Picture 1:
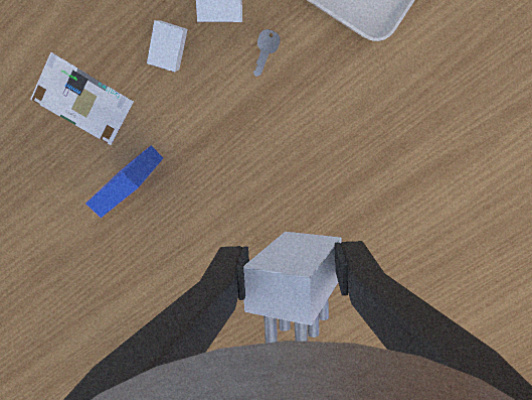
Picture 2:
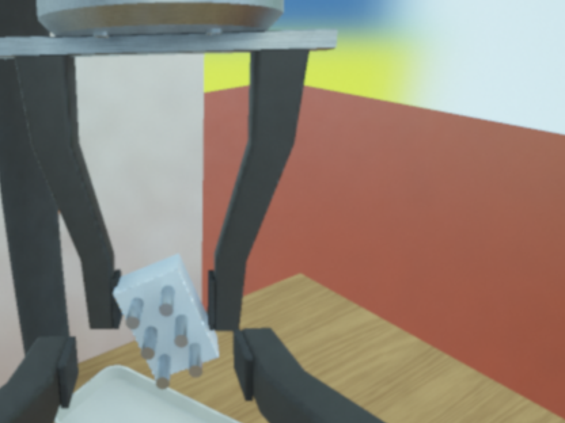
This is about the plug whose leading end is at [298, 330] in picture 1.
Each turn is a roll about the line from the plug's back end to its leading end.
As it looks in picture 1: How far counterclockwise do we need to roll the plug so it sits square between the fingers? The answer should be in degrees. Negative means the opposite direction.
+23
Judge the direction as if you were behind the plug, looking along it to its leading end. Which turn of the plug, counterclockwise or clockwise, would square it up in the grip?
Counterclockwise
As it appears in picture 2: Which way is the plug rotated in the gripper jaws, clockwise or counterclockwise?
Counterclockwise
